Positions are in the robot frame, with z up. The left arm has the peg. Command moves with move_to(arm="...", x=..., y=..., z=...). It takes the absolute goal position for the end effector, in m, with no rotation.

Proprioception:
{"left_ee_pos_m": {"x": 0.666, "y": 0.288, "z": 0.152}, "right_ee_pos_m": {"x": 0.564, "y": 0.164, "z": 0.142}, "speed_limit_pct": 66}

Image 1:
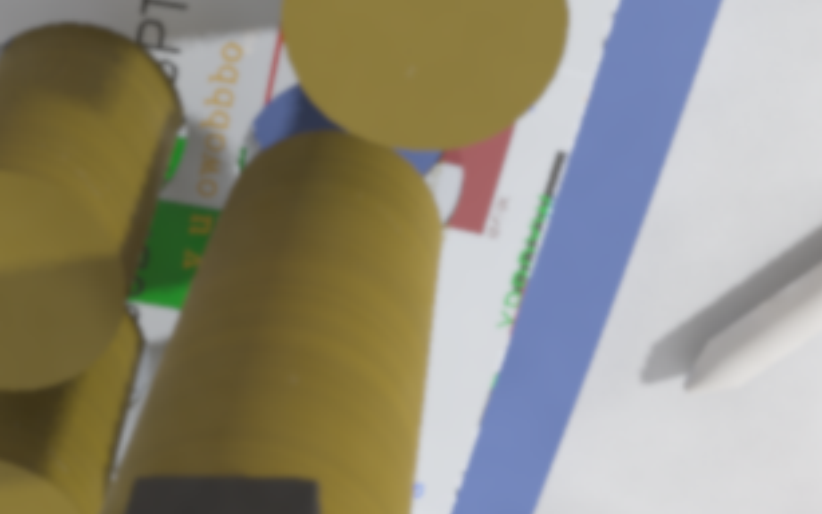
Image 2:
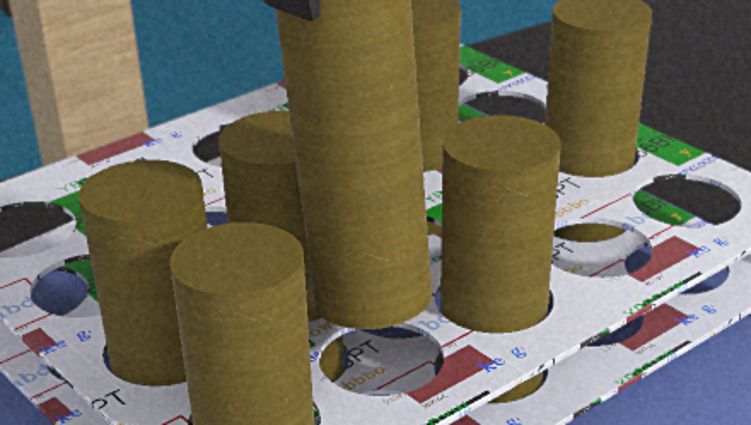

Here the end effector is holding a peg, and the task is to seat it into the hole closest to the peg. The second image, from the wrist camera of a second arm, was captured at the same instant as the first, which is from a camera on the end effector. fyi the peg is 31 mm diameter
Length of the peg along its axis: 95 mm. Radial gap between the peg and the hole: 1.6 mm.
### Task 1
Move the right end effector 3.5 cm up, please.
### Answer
move_to(arm="right", x=0.564, y=0.164, z=0.177)
